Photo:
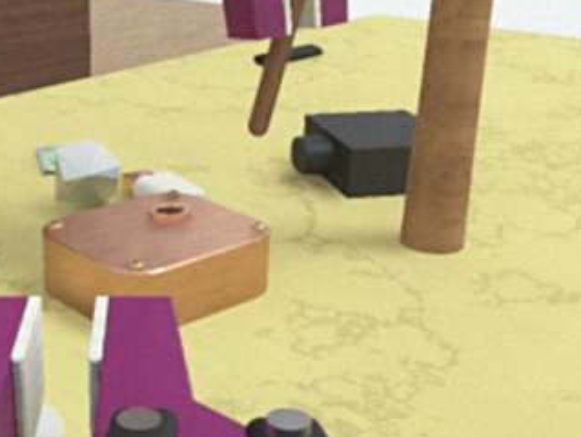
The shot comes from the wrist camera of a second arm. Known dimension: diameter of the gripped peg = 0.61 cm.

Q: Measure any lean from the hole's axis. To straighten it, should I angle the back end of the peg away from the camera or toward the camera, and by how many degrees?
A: Away from the camera, 4 degrees
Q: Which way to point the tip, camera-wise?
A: Toward the camera.
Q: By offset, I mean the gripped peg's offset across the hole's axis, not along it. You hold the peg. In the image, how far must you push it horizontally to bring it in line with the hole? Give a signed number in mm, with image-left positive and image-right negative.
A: +23.6 mm
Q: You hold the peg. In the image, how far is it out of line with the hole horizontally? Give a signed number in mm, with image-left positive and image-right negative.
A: -23.6 mm
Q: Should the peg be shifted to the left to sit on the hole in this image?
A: Yes
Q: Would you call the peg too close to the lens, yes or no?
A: No
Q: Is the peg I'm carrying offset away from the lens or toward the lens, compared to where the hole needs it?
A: It's offset away from the lens.
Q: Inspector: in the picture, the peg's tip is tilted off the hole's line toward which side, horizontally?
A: Left
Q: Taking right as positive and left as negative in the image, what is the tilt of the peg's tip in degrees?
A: -12°
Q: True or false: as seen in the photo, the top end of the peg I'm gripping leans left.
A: False
